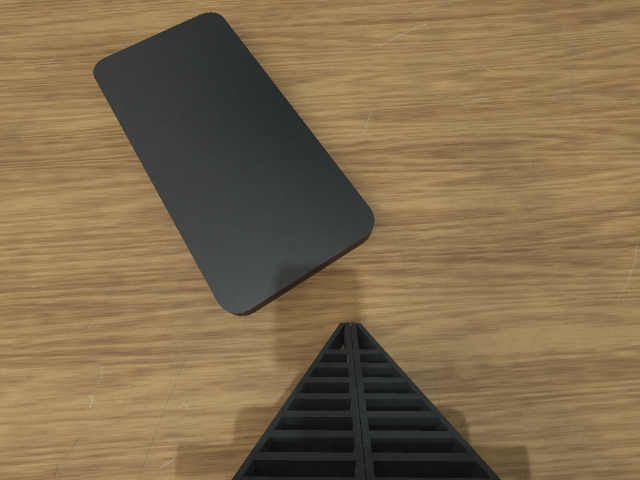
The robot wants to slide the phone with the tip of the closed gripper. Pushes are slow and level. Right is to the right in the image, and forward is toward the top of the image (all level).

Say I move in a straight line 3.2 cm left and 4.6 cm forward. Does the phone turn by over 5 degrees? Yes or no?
No

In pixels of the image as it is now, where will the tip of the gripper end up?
(273, 223)

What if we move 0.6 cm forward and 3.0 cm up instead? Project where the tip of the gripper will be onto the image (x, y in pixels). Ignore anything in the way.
(355, 306)

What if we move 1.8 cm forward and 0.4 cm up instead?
(349, 286)
